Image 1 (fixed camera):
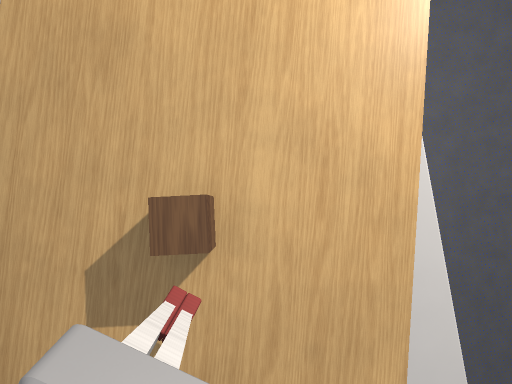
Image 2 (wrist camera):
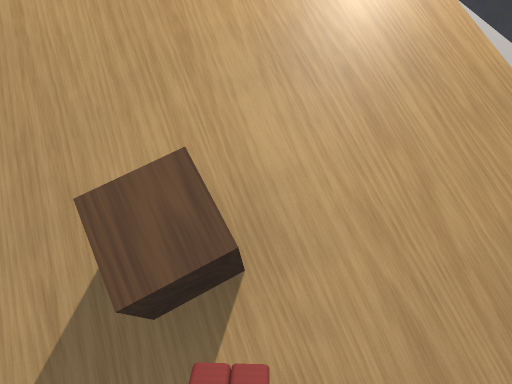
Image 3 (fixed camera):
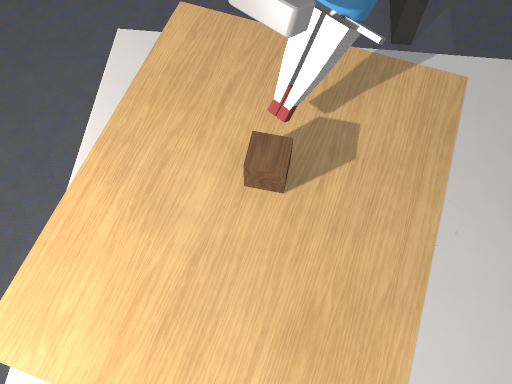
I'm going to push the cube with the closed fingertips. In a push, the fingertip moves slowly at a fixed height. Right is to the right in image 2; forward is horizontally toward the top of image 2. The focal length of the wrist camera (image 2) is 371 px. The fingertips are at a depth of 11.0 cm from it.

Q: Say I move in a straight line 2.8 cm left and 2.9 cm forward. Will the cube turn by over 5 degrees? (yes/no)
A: yes

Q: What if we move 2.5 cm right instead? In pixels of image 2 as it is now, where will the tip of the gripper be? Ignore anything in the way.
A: (314, 378)
